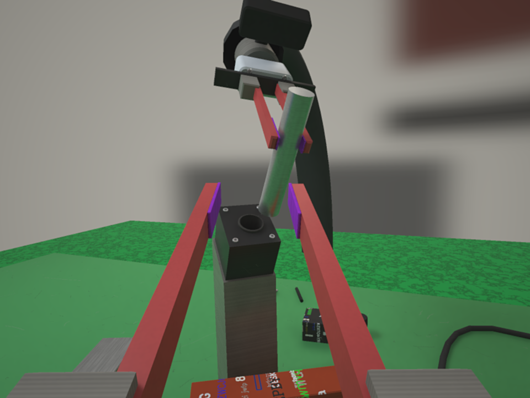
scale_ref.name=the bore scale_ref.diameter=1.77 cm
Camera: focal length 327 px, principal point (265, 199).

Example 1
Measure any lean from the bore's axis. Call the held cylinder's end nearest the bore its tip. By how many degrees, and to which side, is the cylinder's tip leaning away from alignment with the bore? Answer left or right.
3 degrees, left
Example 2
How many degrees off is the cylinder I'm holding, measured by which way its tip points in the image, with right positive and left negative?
-3°
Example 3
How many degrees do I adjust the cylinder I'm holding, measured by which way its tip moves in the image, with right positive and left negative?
3°
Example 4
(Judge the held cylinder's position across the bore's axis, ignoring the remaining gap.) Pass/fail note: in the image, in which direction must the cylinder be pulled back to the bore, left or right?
Left
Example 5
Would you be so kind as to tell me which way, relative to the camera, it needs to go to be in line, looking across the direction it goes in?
Toward the camera
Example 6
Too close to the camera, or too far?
Too far.
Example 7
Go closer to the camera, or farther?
Closer.
